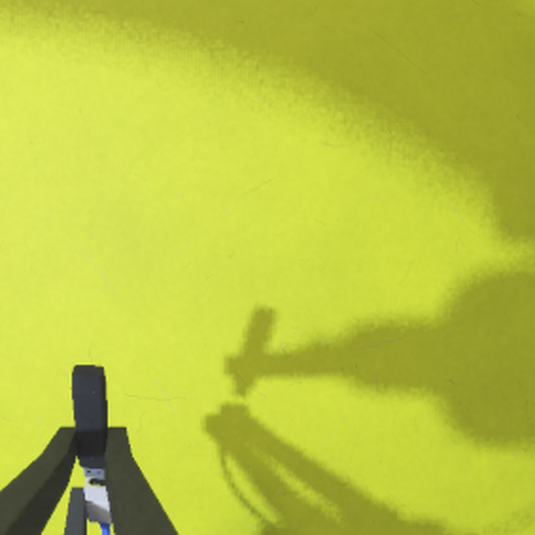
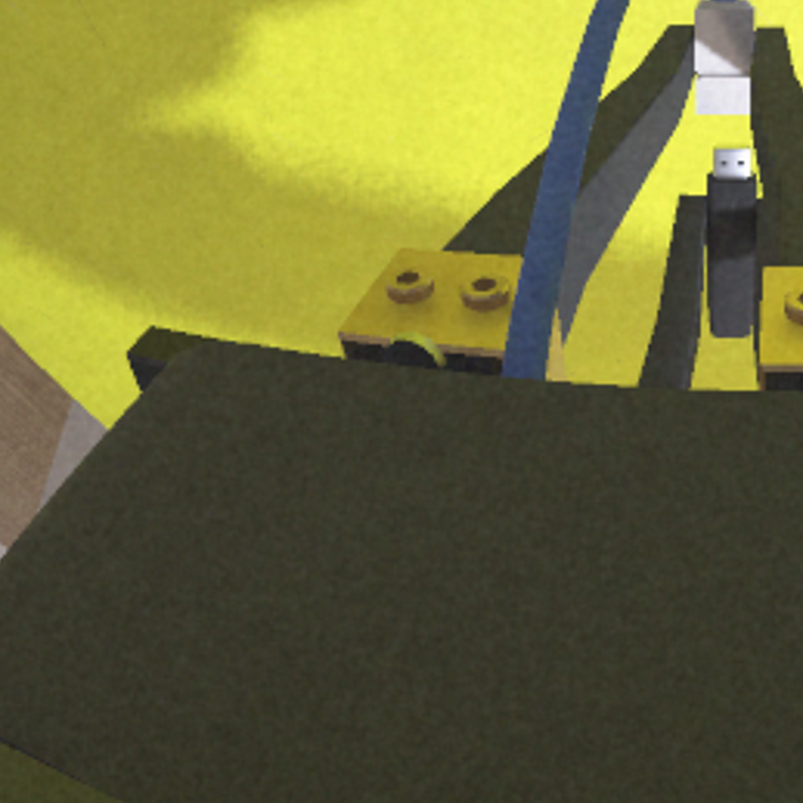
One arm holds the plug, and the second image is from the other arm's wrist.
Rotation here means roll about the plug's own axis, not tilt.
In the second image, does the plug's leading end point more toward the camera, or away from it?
toward
